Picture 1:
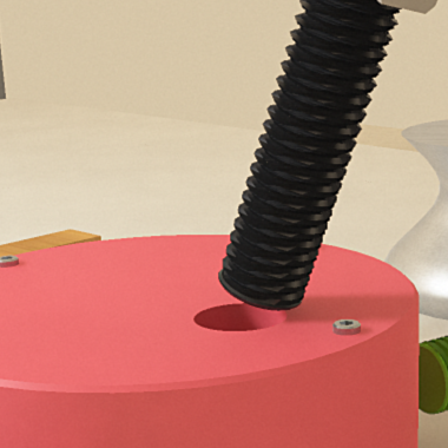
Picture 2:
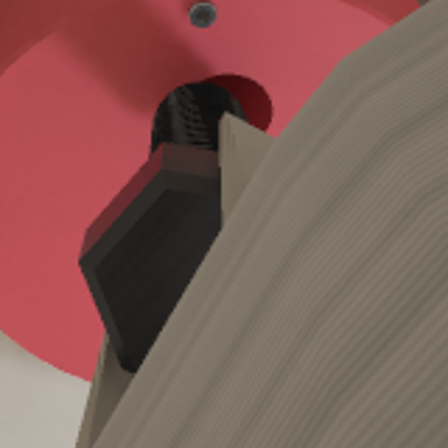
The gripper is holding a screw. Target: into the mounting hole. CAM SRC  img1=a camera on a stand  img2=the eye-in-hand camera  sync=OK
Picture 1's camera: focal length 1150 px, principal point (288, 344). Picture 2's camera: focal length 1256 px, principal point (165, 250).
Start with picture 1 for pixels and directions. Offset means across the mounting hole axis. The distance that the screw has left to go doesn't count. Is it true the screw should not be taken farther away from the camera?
Yes

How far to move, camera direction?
4 mm toward the camera.

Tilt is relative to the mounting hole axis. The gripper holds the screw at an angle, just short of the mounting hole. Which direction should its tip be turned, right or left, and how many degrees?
Right, 18 degrees

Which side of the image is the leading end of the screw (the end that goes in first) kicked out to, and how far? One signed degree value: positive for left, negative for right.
18°

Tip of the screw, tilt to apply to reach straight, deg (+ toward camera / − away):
10°

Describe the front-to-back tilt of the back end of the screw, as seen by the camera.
Leaning toward the camera

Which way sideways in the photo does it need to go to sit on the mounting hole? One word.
left
